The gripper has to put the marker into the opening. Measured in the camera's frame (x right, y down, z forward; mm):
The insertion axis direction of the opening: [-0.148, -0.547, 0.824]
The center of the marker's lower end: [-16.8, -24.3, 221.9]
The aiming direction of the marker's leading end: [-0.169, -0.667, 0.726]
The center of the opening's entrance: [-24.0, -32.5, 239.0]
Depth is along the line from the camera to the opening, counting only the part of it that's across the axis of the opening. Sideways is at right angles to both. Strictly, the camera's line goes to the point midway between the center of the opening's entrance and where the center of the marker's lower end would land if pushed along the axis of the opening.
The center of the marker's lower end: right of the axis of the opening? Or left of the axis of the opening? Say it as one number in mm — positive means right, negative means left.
+4.6
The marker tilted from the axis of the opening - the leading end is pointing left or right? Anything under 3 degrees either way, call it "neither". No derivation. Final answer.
neither
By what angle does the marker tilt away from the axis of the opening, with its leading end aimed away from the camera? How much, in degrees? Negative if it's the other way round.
-9
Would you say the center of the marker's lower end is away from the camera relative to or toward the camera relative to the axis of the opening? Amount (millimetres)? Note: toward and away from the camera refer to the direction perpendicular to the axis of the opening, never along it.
Toward, 2.1 mm
